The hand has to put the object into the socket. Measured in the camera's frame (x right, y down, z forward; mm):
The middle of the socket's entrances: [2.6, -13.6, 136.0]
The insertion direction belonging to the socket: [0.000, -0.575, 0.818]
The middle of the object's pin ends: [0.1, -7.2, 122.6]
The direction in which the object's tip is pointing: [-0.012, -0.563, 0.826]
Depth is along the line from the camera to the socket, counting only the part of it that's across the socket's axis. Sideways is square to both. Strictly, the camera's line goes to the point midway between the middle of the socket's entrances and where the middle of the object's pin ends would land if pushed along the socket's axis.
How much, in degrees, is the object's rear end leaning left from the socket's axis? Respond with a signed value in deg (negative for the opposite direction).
-1
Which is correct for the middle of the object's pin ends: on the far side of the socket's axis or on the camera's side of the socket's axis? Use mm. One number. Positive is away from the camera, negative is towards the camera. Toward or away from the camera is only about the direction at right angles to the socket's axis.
-2.5
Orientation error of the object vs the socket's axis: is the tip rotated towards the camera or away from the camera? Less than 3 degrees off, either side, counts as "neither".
neither
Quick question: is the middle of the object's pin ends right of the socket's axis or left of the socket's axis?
Left
